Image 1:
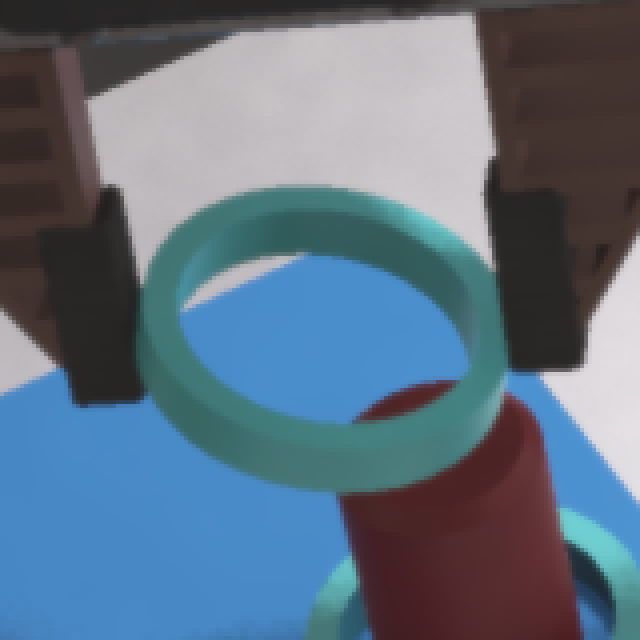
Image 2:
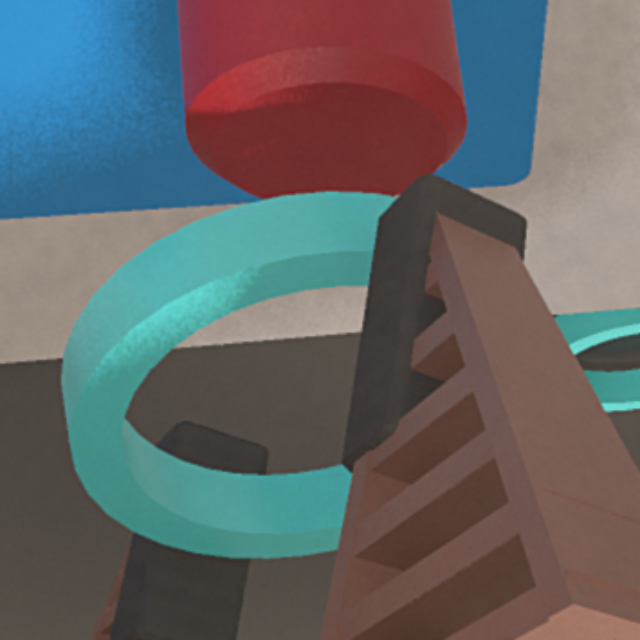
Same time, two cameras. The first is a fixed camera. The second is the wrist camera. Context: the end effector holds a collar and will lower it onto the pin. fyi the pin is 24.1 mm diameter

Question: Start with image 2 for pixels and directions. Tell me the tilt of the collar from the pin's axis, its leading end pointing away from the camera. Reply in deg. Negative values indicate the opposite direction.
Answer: 16

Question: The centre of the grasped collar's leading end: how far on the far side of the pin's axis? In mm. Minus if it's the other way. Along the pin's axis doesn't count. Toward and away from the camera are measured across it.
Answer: 9.4

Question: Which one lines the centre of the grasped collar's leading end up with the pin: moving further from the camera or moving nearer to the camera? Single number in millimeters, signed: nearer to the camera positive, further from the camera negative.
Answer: 9.4

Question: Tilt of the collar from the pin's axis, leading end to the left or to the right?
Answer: left

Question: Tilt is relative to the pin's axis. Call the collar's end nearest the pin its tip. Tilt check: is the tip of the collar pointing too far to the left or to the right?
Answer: left
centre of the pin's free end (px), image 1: (434, 444)
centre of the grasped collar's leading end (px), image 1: (321, 359)
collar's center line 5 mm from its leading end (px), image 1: (326, 326)
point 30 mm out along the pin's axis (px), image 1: (391, 251)
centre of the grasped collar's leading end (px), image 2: (308, 360)
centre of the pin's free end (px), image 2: (332, 149)
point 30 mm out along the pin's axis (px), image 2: (365, 467)
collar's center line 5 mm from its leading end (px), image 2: (319, 402)
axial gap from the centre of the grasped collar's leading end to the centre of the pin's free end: 15.7 mm
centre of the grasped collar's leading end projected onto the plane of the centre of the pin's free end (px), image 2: (294, 207)
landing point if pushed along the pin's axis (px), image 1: (345, 458)
